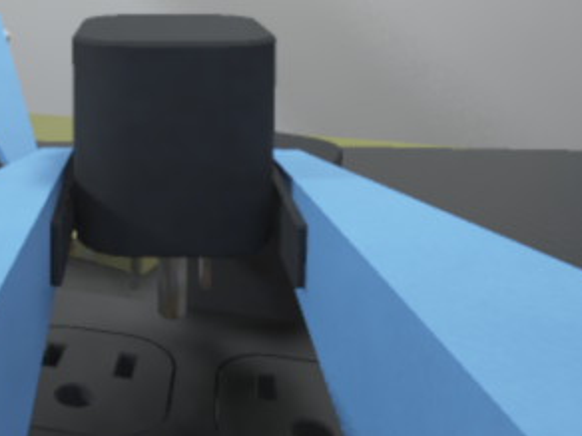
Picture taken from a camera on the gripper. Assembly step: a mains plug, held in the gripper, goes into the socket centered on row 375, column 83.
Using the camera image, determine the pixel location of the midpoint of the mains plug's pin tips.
[170, 297]

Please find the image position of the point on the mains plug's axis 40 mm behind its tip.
[171, 73]

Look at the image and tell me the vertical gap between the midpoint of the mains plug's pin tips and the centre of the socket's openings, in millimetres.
9 mm

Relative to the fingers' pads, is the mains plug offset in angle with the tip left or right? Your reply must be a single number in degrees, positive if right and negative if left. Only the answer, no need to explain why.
0

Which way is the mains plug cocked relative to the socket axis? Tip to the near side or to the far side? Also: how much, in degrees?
Far side, 2°

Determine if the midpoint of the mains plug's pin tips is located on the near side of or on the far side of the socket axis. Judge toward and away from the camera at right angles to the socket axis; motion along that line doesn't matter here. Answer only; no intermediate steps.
Far side

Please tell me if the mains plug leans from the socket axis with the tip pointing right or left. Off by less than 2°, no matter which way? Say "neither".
Right

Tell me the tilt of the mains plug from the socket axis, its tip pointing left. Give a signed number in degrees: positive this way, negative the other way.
-5

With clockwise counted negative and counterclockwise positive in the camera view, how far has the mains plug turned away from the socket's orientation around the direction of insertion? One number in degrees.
+7°

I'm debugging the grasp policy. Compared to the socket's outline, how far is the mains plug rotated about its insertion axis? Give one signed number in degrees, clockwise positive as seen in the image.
-7°

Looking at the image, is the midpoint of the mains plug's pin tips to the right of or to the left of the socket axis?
Right
